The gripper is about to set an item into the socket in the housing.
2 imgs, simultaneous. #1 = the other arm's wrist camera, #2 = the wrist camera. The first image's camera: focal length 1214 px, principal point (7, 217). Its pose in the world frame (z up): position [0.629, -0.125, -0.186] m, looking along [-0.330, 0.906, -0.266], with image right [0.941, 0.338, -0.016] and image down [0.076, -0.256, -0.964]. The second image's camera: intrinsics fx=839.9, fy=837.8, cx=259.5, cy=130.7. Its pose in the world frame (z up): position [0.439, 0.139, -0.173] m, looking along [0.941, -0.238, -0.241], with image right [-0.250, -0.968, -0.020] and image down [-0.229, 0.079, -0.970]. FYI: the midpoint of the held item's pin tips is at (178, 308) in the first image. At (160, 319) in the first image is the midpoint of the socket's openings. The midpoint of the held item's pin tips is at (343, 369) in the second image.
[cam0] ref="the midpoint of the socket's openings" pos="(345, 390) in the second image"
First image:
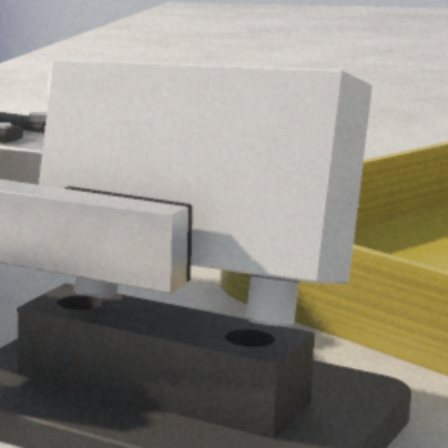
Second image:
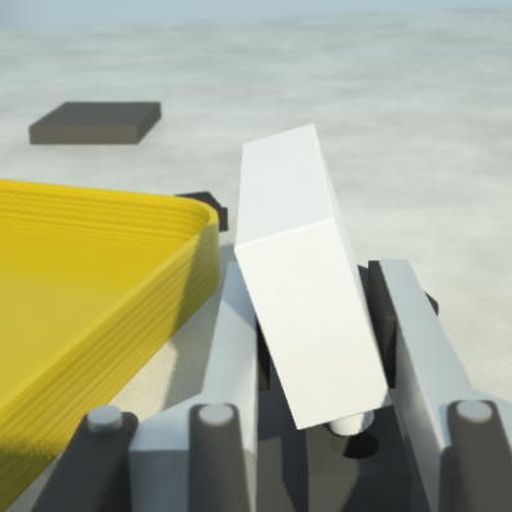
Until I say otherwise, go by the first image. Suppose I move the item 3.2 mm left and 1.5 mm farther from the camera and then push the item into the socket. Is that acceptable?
No. Tilt the item's top 6° left and 16° closer to the camera, pivoting on its bottom. Then make that move, and guide it straight in.
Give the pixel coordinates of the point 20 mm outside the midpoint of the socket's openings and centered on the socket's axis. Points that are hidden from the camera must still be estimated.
(162, 216)
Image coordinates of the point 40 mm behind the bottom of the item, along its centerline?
(204, 94)
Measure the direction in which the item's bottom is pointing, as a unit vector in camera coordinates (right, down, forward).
[-0.12, 0.99, 0.01]
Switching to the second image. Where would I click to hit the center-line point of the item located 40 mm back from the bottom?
(286, 195)
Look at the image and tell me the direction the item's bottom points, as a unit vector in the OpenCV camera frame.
[0.30, 0.92, 0.26]
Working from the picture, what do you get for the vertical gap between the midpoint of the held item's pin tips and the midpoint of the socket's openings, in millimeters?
2.7 mm
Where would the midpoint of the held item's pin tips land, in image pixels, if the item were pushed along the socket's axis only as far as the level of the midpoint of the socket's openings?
(343, 381)
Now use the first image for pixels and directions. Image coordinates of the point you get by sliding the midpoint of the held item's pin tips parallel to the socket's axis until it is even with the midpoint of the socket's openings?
(178, 322)
